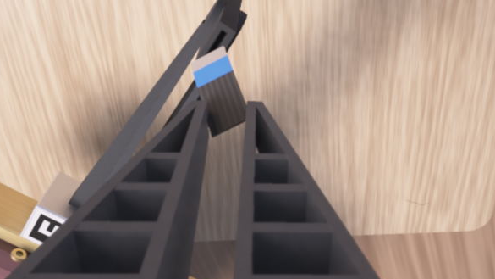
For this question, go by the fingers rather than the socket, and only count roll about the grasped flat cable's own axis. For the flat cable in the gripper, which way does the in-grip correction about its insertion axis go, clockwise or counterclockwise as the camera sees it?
clockwise

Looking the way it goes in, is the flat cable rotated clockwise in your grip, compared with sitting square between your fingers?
No

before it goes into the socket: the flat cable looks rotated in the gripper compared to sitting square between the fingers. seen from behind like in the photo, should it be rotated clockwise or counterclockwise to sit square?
clockwise

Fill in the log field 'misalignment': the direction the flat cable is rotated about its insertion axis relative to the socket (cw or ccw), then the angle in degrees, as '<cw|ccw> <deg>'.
cw 32

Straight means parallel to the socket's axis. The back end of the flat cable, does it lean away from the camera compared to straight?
Yes

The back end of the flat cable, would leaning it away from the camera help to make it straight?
No

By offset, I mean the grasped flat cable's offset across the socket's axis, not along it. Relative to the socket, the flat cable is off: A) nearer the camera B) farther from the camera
A

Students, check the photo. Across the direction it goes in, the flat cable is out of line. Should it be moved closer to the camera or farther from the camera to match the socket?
Farther

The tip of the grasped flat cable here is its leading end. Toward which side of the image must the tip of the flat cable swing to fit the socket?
Right

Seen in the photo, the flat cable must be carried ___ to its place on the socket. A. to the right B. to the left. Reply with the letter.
A

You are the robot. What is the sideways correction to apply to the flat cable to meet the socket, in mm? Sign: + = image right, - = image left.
+1 mm
